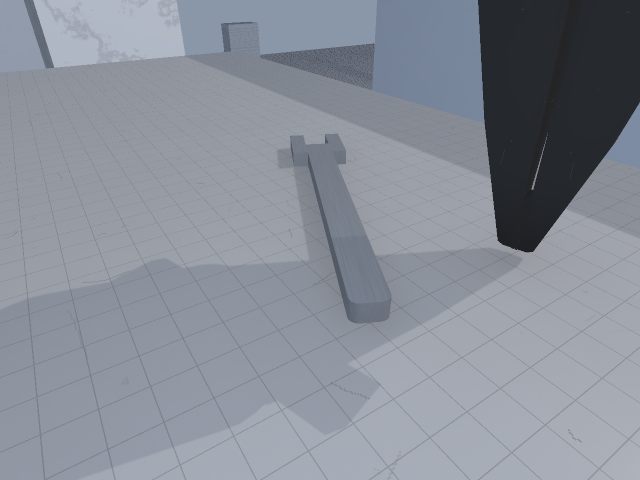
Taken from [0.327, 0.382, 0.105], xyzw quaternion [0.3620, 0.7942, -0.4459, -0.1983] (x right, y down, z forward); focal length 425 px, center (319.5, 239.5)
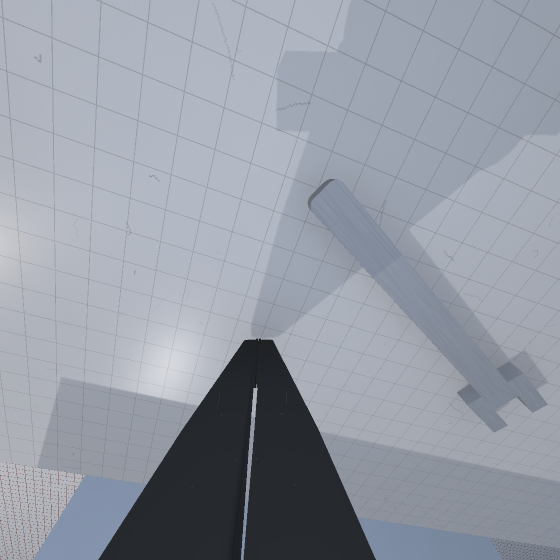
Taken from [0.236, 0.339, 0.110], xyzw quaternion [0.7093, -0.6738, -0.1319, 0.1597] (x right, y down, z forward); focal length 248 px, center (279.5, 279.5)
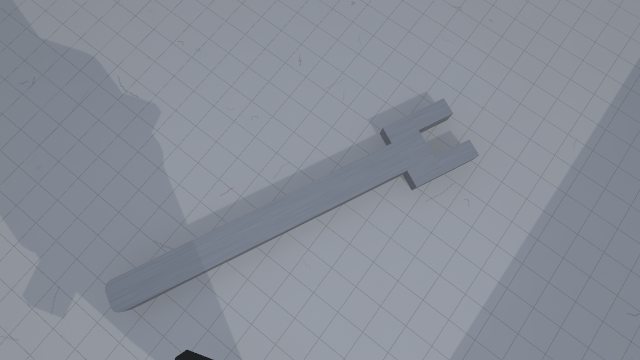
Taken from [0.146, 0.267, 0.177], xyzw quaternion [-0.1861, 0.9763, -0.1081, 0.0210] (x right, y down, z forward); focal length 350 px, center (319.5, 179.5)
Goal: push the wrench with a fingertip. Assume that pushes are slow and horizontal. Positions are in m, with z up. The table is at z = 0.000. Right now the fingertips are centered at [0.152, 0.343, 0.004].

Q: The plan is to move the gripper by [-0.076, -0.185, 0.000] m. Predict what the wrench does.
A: It slides along with almost no turn.

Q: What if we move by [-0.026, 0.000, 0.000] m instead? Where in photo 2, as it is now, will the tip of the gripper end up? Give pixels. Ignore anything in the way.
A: [257, 380]

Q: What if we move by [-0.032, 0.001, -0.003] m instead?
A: [256, 384]

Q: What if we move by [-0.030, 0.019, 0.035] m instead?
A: [211, 448]
